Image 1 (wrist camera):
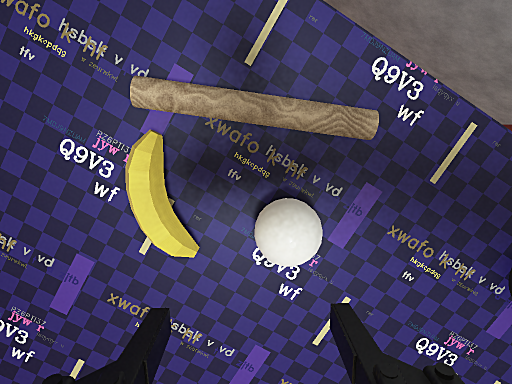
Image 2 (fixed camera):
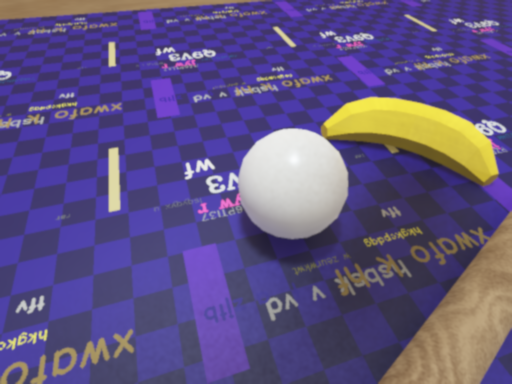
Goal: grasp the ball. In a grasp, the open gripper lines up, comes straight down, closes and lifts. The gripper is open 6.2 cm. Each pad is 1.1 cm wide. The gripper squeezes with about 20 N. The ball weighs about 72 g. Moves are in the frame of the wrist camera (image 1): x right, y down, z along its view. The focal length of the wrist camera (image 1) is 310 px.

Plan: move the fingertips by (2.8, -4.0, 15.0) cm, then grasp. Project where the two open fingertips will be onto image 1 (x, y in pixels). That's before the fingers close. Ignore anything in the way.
(250, 202) and (321, 201)

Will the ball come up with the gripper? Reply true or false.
false
